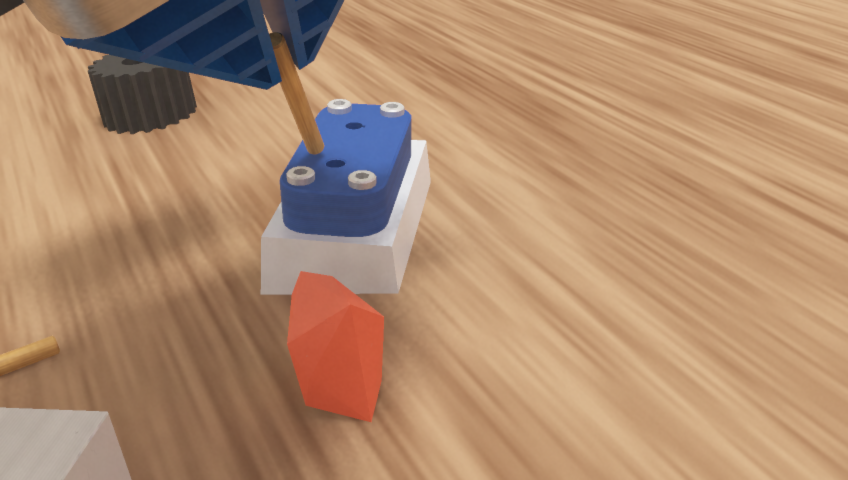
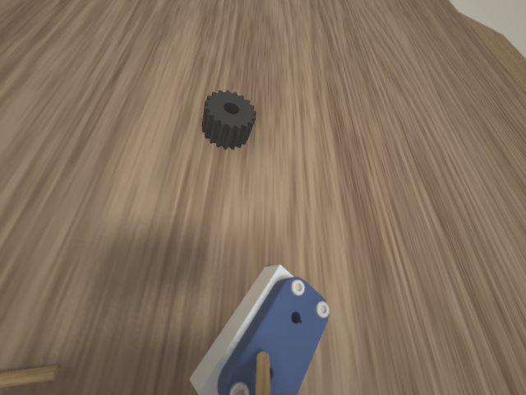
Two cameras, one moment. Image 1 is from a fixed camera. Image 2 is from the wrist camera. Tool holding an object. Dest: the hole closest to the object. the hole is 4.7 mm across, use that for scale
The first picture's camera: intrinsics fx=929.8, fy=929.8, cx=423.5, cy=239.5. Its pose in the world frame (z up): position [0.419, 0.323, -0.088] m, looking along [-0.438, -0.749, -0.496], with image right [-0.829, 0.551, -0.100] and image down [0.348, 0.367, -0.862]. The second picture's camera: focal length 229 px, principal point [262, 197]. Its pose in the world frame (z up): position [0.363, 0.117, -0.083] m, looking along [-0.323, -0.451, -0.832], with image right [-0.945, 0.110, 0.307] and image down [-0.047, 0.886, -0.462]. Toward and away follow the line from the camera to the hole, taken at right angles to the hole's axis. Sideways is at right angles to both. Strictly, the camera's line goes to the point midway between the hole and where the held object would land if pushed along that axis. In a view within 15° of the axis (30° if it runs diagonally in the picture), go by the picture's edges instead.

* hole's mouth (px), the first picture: [335, 162]
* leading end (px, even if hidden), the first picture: [315, 147]
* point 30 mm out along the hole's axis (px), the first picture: [329, 42]
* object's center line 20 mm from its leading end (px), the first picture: [297, 100]
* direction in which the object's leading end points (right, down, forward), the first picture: [0.10, 0.44, 0.89]
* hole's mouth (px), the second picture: [267, 374]
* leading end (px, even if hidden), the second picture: [263, 357]
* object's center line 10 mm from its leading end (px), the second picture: [263, 378]
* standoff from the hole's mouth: 2.2 mm
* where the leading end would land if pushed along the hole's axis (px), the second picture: [260, 355]
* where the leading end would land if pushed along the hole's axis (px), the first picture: [316, 155]

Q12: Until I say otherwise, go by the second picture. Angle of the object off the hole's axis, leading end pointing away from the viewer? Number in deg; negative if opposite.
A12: 9

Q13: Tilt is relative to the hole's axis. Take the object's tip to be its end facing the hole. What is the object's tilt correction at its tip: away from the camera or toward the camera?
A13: The tip needs 9° toward the camera.

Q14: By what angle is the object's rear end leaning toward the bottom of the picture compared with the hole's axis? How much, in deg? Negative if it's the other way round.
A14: 33

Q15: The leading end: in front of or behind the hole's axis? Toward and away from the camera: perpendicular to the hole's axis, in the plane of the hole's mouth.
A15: in front
